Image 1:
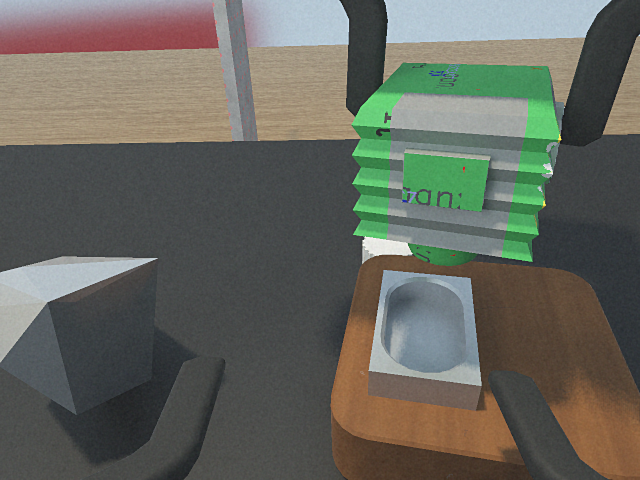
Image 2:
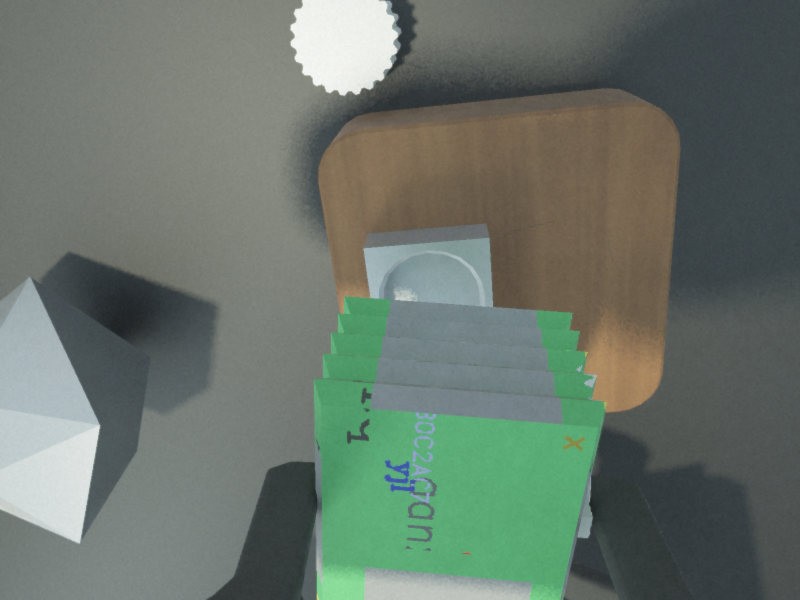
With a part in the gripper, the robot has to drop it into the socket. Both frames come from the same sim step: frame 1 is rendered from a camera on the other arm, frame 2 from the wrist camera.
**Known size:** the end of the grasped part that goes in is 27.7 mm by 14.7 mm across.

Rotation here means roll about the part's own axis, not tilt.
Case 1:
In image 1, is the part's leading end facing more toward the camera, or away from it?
Away

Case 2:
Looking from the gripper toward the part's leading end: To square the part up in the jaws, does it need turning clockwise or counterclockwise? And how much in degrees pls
0 degrees
